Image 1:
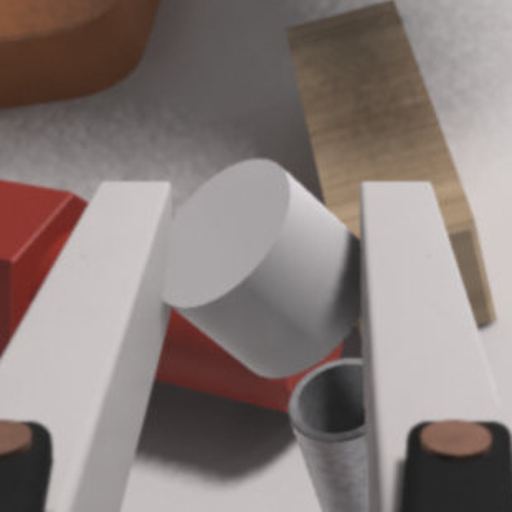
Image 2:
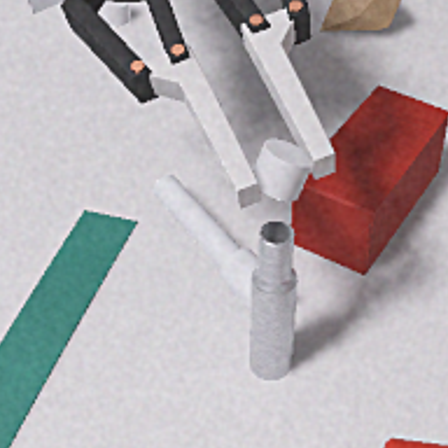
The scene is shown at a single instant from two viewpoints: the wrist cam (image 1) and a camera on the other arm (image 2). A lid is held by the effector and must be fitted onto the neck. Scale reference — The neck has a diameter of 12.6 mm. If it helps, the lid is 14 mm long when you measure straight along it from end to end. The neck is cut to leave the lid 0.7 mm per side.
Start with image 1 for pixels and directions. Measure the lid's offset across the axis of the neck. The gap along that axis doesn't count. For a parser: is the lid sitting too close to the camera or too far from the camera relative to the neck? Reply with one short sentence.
It is too close to the camera.

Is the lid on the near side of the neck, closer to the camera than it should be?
Yes

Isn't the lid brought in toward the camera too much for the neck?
Yes

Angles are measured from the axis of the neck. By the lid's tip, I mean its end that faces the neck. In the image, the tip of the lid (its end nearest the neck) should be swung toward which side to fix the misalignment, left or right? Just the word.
left

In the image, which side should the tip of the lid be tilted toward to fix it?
Left

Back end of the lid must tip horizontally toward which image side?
Right
